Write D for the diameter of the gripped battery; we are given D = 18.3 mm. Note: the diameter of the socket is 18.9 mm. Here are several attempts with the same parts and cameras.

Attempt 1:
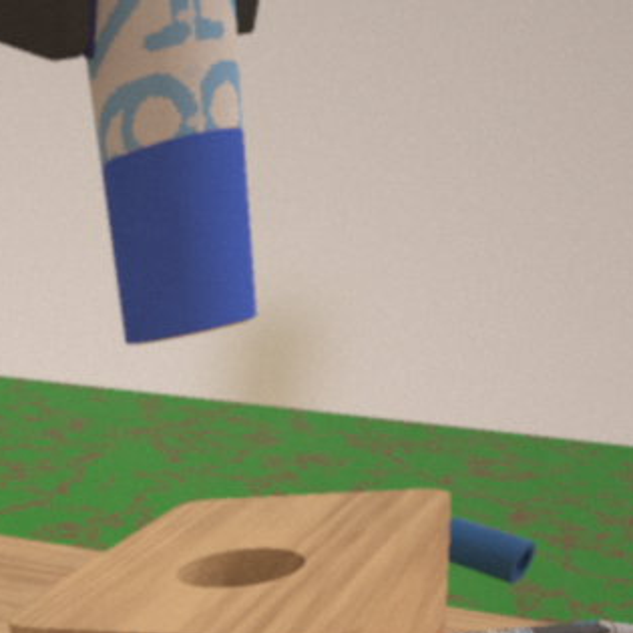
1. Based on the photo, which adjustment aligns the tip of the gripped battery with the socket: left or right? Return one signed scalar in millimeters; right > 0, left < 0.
4.3
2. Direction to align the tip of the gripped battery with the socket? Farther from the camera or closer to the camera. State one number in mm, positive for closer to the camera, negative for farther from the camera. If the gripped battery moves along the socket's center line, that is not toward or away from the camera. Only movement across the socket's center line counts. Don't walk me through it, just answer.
6.4
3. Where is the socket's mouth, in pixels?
[239, 566]

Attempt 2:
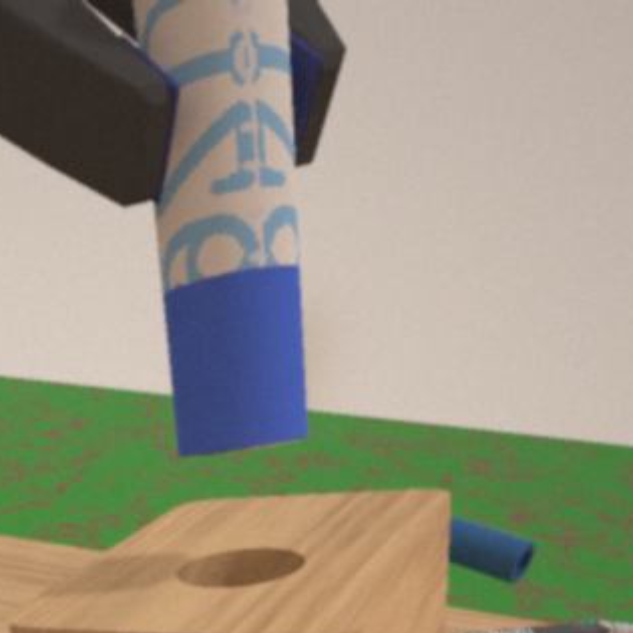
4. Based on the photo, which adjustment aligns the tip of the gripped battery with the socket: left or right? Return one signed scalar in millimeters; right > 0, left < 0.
-1.6
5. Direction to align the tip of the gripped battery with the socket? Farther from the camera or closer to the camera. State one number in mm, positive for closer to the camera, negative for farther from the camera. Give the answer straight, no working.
3.8
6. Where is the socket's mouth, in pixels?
[239, 566]

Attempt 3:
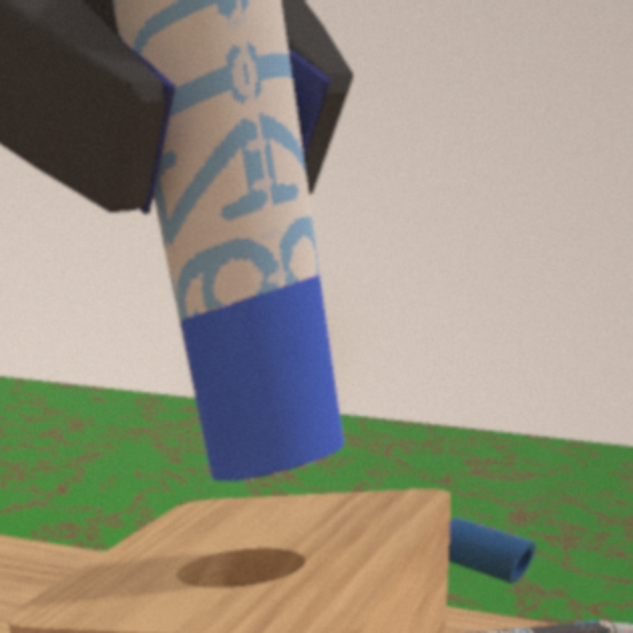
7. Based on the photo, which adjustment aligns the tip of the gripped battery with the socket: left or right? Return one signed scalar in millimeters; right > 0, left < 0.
-6.1
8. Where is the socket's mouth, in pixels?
[239, 566]

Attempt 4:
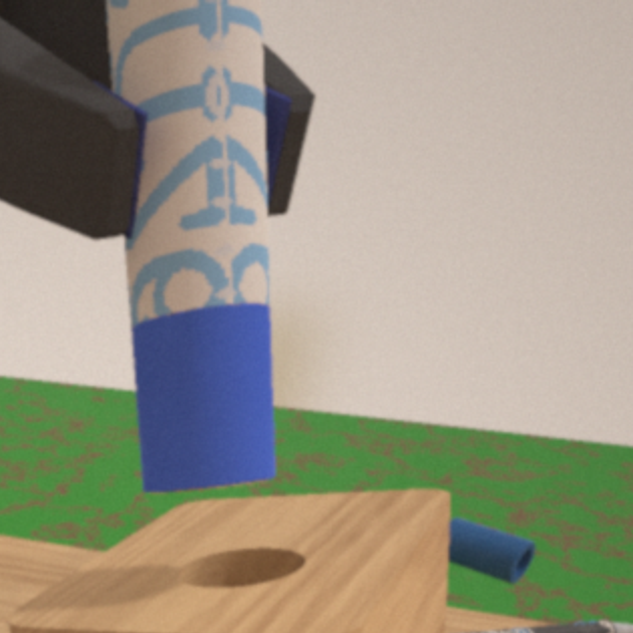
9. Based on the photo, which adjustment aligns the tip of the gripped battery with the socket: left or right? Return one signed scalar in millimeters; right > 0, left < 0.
3.5
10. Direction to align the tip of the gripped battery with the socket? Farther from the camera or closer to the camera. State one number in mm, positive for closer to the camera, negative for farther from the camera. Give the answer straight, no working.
-2.4
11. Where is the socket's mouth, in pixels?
[239, 566]

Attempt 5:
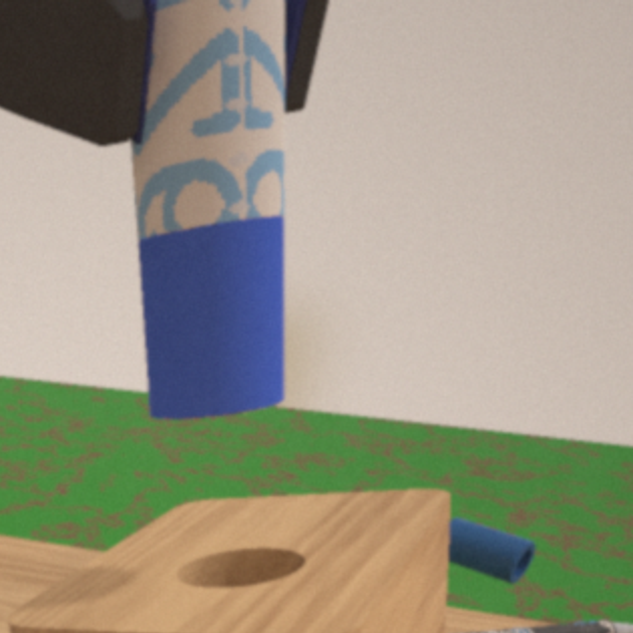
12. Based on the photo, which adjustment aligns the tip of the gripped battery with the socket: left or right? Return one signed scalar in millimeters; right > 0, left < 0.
1.6
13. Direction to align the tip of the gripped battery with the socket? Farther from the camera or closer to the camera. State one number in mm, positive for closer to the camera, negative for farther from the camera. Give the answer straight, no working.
0.5
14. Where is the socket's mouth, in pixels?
[239, 566]

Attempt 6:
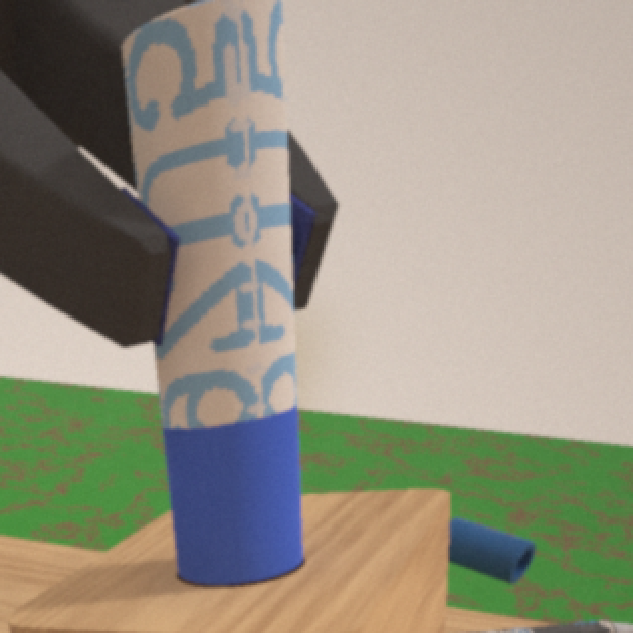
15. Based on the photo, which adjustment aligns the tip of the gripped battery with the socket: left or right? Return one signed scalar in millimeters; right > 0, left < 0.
0.0
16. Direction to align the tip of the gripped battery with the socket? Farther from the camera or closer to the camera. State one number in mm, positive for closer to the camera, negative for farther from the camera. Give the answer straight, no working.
0.0
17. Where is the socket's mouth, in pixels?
[239, 566]
